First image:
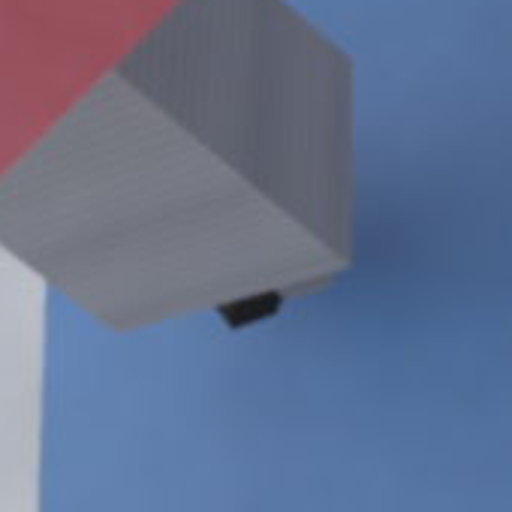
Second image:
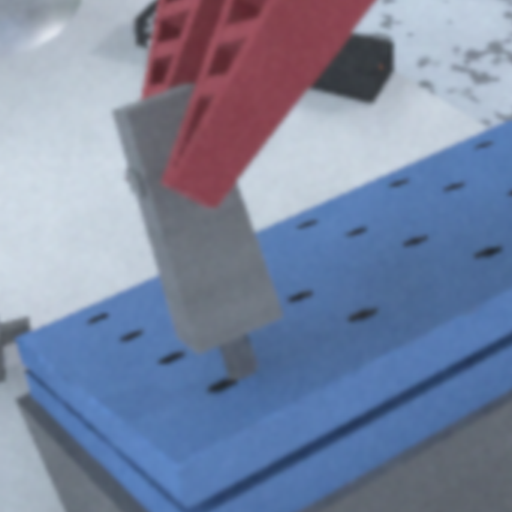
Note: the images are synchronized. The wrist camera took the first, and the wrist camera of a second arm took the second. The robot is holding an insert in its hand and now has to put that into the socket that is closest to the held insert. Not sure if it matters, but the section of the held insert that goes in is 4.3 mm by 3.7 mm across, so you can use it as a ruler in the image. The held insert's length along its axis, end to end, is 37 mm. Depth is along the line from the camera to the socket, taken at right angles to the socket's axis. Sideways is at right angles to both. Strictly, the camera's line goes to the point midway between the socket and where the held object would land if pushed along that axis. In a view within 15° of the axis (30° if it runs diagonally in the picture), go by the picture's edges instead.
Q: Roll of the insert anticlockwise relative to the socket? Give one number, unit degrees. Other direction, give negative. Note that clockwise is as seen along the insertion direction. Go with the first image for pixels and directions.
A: -5
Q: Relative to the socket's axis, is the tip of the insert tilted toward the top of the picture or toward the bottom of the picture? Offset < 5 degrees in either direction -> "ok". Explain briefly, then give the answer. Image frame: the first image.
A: Tip at x=309, y=260
10 mm back along its center line: x=178, y=153
If it were straight, that would be at x=178, y=153
The difference has a component of 0.0 px toward the top of the picture
At about 22.99 px/mm, that's 0.0 / 22.99 = 0.0 mm
Its tail end leans asin(0.0 / 10) = 0° that way
Answer: ok
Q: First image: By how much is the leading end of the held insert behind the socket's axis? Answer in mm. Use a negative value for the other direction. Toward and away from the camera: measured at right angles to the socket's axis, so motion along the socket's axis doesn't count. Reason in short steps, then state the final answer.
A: The first image: tip at x=309, y=260, socket at x=252, y=284
The second image: tip at x=244, y=373, socket at x=222, y=385
Let g be the gap along the axis, d the offset away from the first image's camera, and s the offset downward in the first image
s ≈ -2.5 mm
In the first image it looks -1.3 mm out along the axis: 0.72 g + 0.69 d + 0.01 s = -1.3
In the second image it looks 3.1 mm across the axis (right is positive): -0.82 d - 0.57 s = 3.1
Solving: g = 0.2 mm, d = -2.0 mm
Answer: -2.0
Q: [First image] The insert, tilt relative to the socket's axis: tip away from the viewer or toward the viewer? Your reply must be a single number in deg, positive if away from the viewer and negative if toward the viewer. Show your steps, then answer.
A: If it were straight, the insert would be seen about 46° from end-on
It's seen about 46° from end-on
Its tail end leans 46 - 46 = 0°
Answer: 0
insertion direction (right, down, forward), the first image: [0.70, 0.53, 0.48]
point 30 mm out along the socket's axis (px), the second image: x=150, y=157
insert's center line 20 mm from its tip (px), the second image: x=195, y=221
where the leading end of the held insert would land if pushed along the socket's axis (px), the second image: x=244, y=374
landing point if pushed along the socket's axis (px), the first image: x=311, y=262
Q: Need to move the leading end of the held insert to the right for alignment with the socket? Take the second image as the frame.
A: no
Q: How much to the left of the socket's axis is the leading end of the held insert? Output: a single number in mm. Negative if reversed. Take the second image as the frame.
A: -3.1
